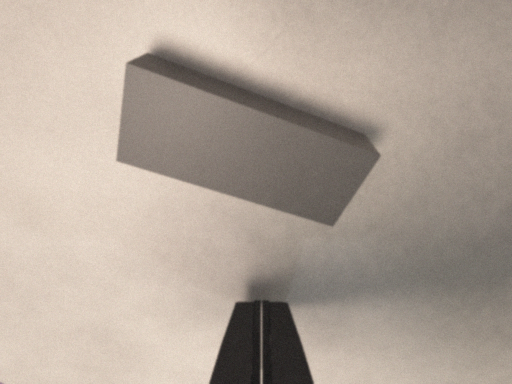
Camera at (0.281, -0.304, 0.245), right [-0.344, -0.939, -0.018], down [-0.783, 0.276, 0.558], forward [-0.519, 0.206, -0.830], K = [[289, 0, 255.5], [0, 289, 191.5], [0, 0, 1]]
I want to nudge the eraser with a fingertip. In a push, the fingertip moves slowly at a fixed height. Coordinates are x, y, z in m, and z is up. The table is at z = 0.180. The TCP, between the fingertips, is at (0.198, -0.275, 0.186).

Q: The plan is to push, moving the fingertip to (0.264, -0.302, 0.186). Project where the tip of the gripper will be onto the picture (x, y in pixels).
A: (280, 96)

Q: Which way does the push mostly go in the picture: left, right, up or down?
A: up

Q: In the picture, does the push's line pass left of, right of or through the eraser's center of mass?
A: Right of it

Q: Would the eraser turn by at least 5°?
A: Yes

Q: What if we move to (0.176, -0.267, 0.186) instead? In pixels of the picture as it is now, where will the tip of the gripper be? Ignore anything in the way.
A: (260, 347)

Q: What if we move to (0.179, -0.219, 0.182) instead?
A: (151, 352)

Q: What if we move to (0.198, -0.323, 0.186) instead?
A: (411, 280)

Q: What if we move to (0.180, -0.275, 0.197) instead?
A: (278, 368)
